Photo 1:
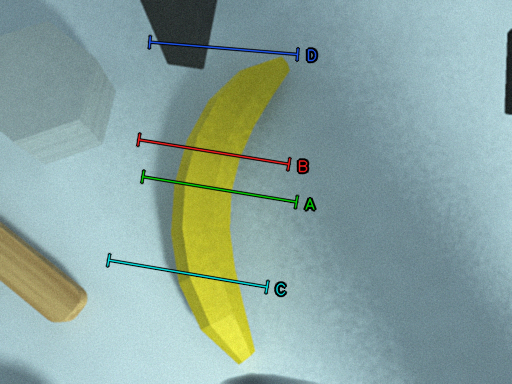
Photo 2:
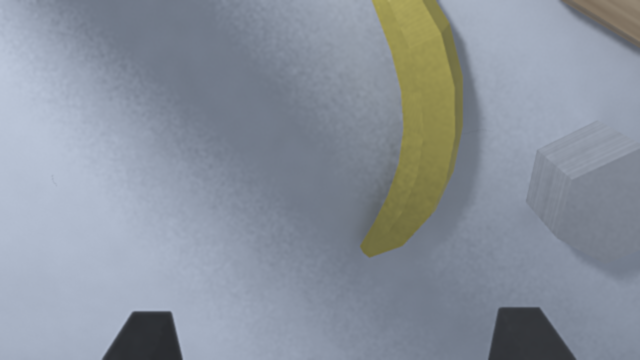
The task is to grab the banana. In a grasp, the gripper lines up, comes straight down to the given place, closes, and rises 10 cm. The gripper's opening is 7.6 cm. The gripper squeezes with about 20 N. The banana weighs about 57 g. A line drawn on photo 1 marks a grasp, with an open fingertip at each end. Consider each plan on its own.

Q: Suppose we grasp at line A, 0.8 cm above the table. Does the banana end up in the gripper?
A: Yes.

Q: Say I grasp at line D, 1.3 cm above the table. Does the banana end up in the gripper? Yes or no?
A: No
